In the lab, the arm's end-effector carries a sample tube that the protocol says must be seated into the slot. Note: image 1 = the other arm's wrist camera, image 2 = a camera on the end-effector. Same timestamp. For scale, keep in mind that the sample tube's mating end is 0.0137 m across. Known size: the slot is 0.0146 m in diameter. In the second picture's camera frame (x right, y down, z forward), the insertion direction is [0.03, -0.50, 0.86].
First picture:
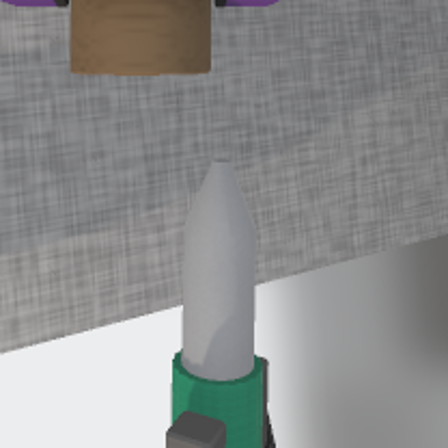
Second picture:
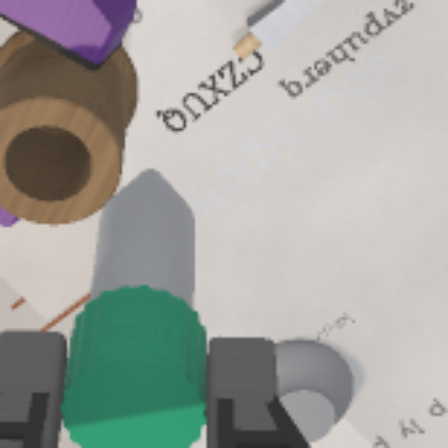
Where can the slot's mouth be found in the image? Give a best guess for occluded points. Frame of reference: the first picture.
[140, 72]
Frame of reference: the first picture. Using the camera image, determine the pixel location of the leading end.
[221, 160]
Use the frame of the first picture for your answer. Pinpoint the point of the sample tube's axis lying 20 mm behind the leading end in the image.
[219, 267]
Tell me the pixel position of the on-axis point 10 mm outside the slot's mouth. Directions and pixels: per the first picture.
[140, 130]
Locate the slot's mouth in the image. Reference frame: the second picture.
[48, 164]
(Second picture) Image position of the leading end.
[150, 178]
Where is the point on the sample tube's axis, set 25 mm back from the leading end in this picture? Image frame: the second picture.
[143, 279]
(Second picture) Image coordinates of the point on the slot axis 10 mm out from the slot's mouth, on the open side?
[41, 196]
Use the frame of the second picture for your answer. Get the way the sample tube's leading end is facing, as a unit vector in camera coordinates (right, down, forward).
[0.04, -0.52, 0.85]
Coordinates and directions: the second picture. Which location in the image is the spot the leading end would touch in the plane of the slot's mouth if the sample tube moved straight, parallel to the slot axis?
[154, 123]
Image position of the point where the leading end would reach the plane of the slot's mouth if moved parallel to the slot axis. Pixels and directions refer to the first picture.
[221, 70]
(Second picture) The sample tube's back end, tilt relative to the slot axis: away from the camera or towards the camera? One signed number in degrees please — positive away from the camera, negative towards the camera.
1.4
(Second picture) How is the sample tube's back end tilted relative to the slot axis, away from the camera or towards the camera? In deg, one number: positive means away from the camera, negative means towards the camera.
1.4
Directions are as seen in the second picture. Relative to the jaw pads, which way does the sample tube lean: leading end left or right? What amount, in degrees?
0.3° right
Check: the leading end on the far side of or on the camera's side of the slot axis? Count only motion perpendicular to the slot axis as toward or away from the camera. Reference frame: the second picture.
Camera's side
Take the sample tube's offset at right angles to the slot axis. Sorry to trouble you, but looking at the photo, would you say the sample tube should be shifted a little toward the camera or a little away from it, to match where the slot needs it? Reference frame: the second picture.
away
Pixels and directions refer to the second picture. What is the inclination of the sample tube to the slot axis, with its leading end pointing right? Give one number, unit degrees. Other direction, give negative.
0.1
